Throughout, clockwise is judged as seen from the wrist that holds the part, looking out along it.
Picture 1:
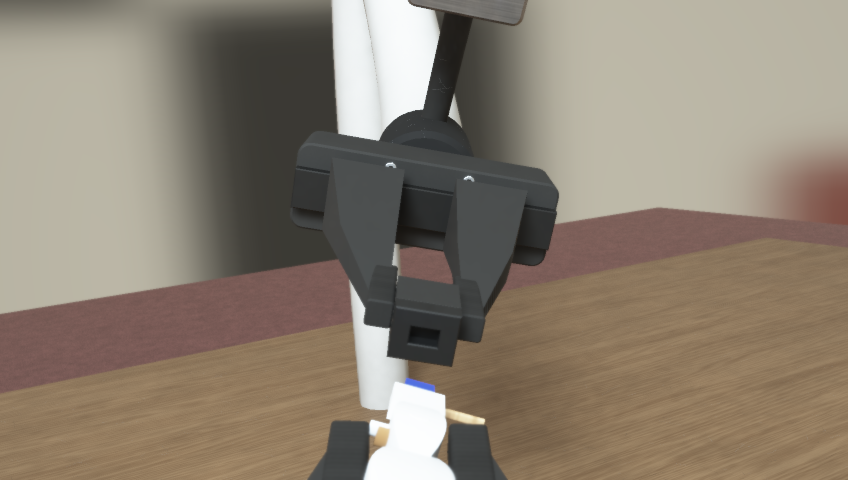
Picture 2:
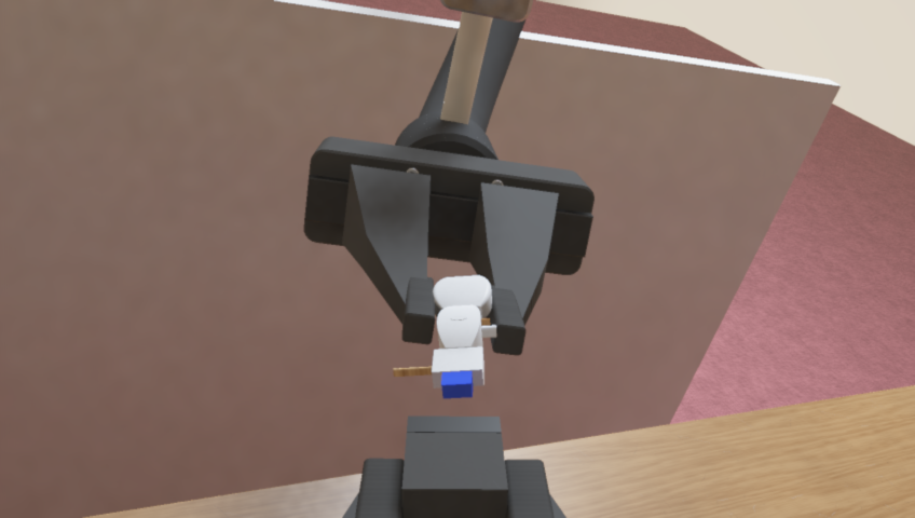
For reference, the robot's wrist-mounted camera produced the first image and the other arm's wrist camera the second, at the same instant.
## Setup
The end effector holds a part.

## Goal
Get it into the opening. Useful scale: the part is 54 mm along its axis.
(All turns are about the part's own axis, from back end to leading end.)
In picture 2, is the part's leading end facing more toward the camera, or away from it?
toward
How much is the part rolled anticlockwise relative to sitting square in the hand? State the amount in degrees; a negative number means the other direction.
-14
